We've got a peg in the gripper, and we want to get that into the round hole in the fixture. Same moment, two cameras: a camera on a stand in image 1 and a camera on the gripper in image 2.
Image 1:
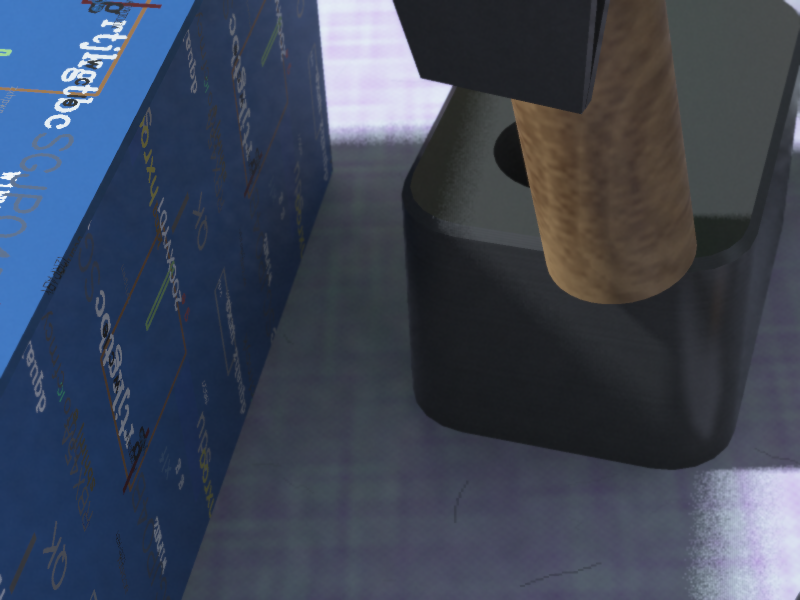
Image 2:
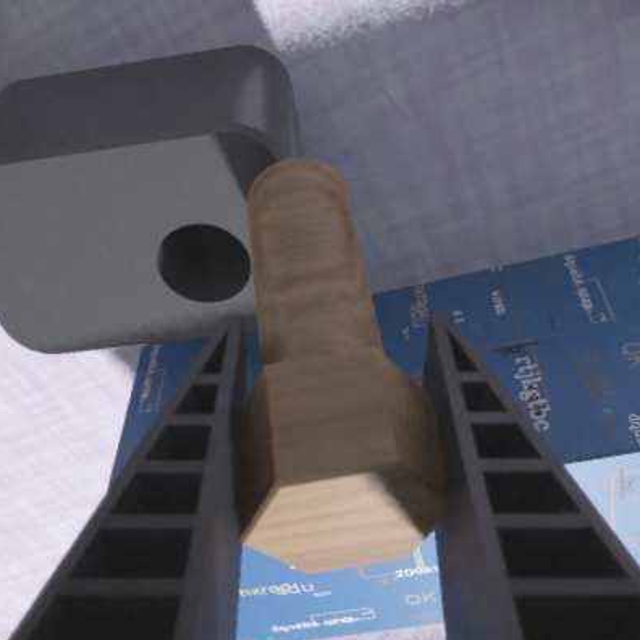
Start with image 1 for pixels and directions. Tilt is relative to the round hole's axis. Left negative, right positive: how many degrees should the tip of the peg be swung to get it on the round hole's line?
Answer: -9°

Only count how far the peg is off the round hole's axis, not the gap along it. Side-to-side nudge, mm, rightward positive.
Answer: -7.2 mm

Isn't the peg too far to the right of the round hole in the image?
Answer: Yes

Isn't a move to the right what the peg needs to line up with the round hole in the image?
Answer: No

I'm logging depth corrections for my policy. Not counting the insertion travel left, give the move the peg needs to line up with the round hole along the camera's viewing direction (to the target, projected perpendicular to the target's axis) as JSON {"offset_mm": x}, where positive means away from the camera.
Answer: {"offset_mm": 21.3}

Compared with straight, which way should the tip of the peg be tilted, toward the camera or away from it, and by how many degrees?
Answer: Toward the camera, 4°

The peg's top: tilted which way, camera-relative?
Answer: Toward the camera.
